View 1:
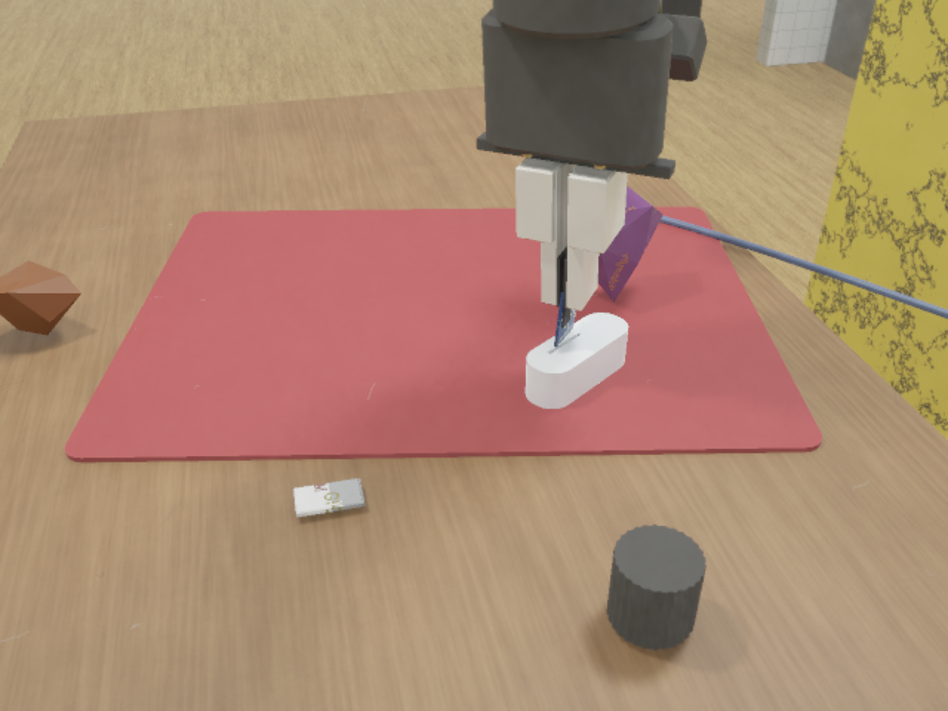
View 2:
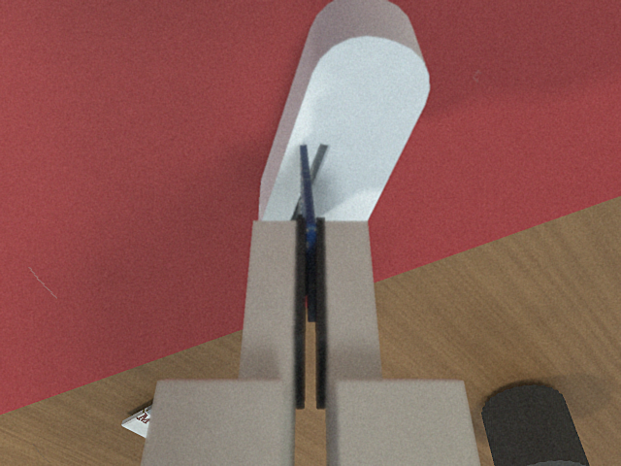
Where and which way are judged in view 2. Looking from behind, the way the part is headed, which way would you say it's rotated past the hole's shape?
Counterclockwise.

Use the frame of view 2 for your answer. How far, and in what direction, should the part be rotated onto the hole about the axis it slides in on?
18 degrees clockwise

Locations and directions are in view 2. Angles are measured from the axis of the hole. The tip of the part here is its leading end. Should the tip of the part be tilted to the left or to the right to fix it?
The tip should be tilted to the right.

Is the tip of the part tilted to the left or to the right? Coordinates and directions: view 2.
The tip is tilted to the left.

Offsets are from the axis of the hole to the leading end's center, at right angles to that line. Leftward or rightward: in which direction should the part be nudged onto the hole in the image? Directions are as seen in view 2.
Rightward

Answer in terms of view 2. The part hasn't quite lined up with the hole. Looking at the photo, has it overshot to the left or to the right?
It has overshot to the left.

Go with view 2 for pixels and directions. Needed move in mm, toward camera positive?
-0.9 mm

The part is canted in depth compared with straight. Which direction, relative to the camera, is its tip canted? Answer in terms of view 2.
Away from the camera

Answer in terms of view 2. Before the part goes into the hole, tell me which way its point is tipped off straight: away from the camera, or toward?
Away

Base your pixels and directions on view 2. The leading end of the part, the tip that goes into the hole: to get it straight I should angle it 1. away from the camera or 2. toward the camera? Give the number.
2
